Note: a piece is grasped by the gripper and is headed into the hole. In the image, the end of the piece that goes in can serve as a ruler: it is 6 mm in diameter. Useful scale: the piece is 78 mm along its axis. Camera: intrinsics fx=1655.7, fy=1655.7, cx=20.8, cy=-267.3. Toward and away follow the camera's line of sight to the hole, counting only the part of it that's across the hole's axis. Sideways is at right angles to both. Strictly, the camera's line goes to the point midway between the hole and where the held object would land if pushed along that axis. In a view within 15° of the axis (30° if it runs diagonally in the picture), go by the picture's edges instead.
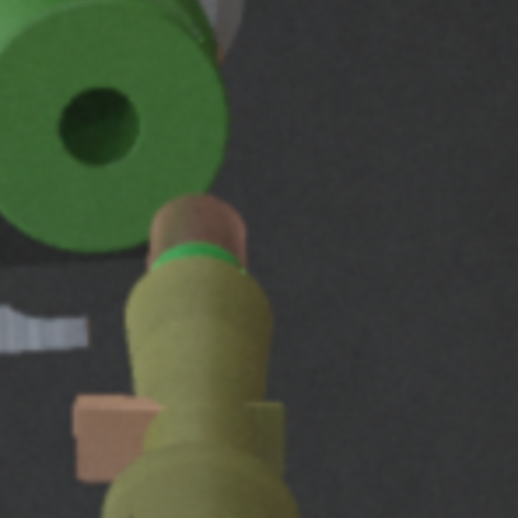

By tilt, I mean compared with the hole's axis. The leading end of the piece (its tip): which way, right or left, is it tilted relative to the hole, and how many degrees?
Right, 12°
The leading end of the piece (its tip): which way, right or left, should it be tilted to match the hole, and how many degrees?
Left, 12°
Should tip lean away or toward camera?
away
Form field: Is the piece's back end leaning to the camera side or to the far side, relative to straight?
The back end leans 4° to the far side.
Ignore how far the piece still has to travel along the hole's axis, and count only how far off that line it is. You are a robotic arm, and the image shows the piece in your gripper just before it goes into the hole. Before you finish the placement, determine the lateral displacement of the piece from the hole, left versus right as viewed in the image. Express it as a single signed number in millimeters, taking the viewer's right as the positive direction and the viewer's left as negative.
+4 mm
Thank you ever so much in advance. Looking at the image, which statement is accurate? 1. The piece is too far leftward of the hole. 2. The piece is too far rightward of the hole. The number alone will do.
2
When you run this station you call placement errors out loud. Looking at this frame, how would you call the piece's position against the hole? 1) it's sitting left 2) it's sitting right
2
